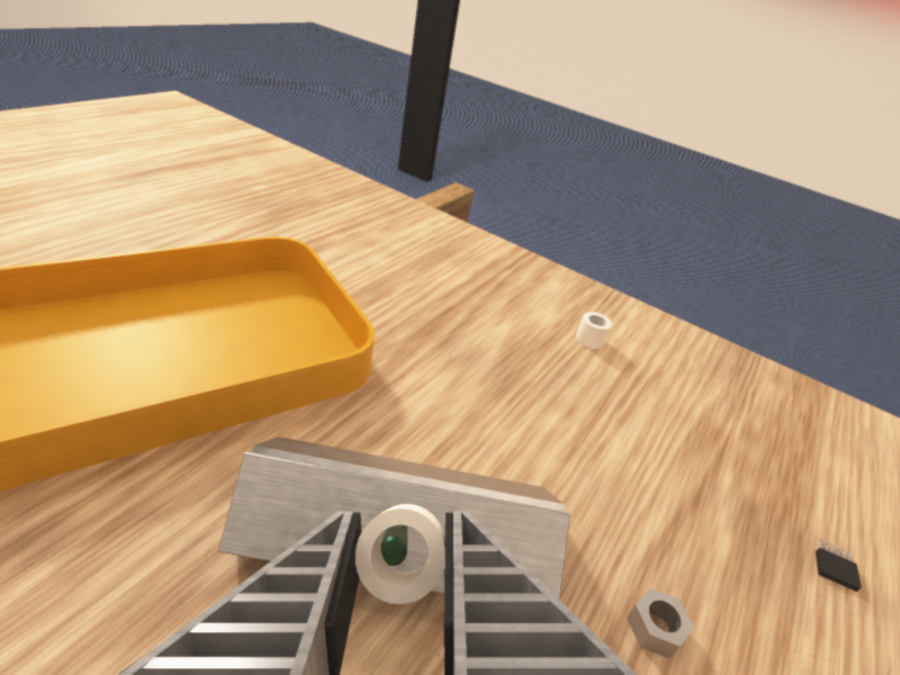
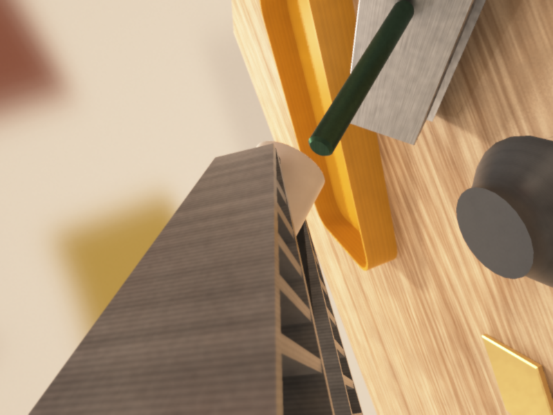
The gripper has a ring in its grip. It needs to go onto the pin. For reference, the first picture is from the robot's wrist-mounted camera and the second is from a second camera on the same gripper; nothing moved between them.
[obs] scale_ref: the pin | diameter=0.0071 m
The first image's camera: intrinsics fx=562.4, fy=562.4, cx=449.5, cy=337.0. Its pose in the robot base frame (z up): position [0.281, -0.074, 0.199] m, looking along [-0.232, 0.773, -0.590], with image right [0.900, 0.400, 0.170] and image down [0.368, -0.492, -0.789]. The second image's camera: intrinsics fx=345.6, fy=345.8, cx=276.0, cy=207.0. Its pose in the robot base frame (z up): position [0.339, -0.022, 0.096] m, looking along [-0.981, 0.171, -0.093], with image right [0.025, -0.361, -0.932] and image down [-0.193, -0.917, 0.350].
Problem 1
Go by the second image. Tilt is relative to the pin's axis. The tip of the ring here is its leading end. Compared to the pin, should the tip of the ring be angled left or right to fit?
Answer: Right.
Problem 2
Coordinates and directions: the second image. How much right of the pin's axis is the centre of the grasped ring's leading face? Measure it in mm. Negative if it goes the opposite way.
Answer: -4
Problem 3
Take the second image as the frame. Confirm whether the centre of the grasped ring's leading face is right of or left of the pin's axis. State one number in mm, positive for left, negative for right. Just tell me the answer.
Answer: 4
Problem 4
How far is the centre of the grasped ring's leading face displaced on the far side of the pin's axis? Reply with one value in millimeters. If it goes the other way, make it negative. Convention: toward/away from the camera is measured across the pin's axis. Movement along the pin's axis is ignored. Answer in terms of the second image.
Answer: -2
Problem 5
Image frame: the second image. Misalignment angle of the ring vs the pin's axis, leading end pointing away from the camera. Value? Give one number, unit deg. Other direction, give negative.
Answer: -4
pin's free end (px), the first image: [393, 551]
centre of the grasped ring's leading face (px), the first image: [406, 545]
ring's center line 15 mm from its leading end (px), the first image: [400, 554]
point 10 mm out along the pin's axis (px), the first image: [391, 557]
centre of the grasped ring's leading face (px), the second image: [290, 166]
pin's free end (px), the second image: [319, 148]
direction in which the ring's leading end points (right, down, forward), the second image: [0.47, -0.82, 0.32]
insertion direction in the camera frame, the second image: [0.49, -0.79, 0.38]
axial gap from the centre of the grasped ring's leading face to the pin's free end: 10 mm
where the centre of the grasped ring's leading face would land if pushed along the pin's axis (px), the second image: [308, 137]
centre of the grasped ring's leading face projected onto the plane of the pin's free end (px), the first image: [406, 540]
